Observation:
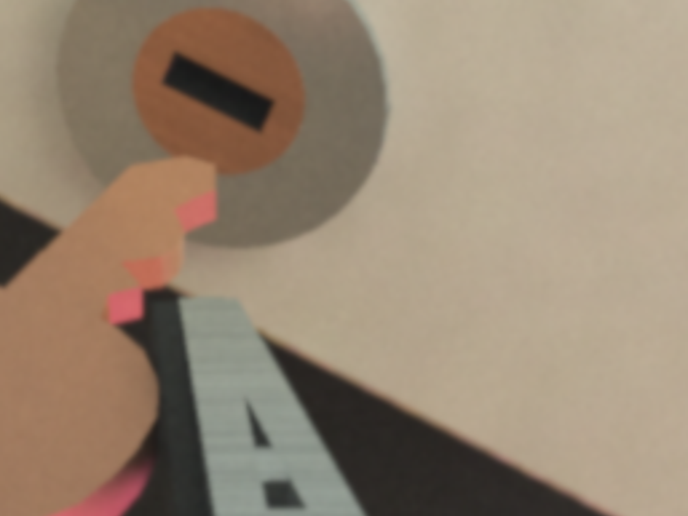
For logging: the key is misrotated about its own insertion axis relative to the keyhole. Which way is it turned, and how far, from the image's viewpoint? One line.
counterclockwise 19 degrees

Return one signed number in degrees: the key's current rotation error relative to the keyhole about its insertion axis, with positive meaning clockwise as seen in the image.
-19

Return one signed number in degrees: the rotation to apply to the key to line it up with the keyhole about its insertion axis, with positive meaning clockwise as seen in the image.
19

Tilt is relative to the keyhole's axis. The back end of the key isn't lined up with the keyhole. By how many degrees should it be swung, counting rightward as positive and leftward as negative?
+12°

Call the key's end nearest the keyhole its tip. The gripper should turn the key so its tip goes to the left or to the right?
So the tip goes to the left.

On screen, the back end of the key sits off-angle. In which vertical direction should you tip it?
Up

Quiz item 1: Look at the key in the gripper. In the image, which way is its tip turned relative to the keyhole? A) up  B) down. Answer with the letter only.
A

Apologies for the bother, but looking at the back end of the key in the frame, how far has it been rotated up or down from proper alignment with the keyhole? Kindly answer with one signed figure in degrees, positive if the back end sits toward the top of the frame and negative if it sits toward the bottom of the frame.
-9°

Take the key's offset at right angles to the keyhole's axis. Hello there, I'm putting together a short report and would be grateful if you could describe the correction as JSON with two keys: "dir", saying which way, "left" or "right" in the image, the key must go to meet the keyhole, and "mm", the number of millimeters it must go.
{"dir": "left", "mm": 3.4}
